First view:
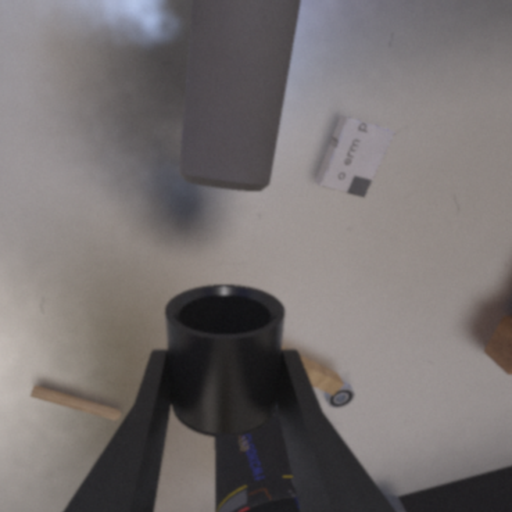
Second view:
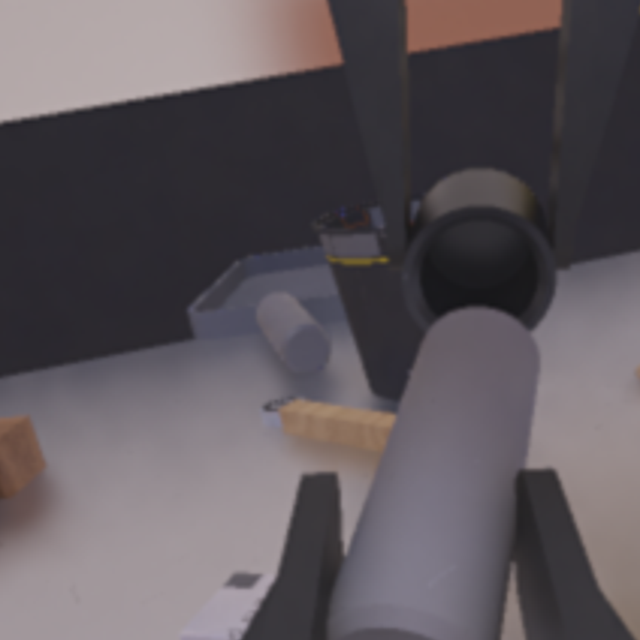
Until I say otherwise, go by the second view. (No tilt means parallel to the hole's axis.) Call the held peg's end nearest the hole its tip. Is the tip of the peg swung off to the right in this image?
Yes.
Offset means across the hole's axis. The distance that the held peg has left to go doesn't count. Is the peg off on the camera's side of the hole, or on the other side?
the other side
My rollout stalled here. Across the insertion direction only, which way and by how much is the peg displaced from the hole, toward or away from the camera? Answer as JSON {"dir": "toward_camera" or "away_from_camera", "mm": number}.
{"dir": "away_from_camera", "mm": 2.7}
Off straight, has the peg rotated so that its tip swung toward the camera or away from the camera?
Toward the camera
